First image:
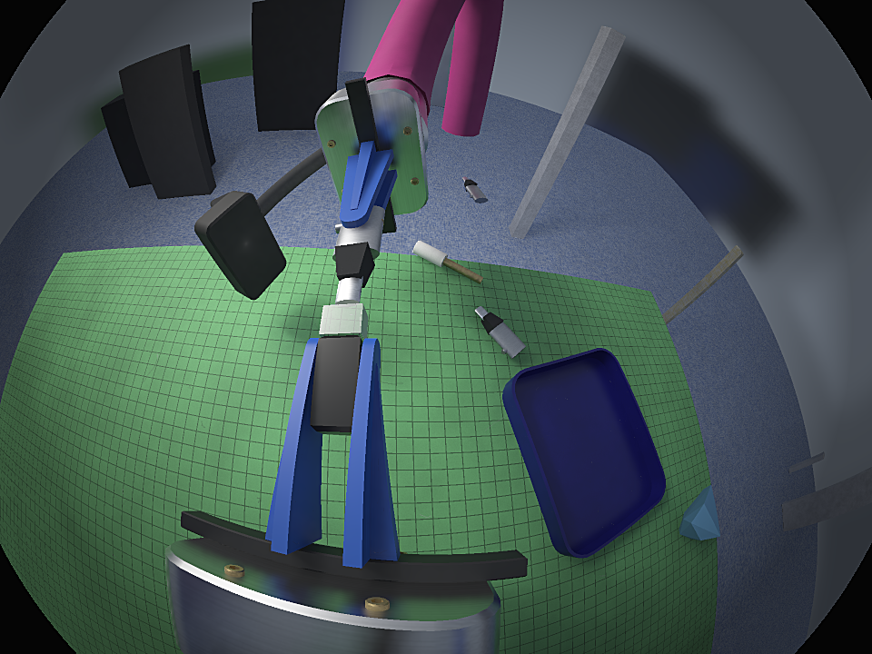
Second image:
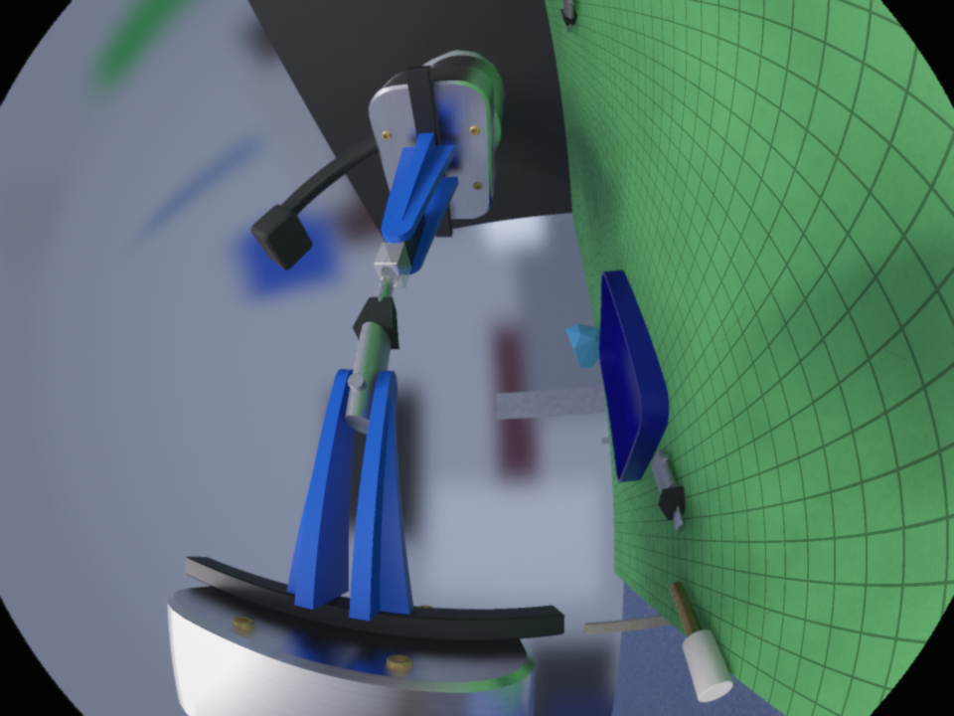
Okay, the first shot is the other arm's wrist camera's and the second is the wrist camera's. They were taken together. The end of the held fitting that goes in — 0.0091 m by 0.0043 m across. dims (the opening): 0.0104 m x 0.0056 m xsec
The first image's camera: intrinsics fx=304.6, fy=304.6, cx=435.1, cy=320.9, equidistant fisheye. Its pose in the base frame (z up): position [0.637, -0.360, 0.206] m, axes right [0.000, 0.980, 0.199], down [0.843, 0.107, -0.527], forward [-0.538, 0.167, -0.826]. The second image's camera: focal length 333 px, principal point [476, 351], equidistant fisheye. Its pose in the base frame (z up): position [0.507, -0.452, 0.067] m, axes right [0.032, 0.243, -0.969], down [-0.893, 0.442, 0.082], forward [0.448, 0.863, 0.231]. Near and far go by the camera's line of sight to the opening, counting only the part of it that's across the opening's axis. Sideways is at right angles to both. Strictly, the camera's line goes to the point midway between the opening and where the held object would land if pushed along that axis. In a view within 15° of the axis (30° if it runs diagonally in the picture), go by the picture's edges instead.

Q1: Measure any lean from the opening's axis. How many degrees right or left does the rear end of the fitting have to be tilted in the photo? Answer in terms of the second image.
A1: 5° left.
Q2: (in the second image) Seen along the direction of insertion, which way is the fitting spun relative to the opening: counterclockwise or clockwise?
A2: It's spun clockwise.
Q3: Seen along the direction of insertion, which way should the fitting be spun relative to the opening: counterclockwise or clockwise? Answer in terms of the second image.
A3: It should be spun counterclockwise.
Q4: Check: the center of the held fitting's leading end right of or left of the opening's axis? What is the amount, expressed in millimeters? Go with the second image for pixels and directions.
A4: 0 mm
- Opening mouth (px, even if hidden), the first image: [346, 310]
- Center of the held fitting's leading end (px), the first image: [347, 303]
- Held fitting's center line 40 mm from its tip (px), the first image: [361, 228]
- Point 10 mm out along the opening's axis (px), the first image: [349, 286]
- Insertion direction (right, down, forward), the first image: [0.05, 0.88, -0.48]
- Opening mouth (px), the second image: [389, 276]
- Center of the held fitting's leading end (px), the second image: [387, 282]
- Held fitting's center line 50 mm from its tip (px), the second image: [363, 421]
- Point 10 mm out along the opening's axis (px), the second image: [382, 298]
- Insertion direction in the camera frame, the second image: [0.10, -0.87, 0.48]
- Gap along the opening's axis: 3 mm
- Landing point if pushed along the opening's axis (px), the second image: [389, 276]
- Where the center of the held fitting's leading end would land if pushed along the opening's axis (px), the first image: [346, 310]
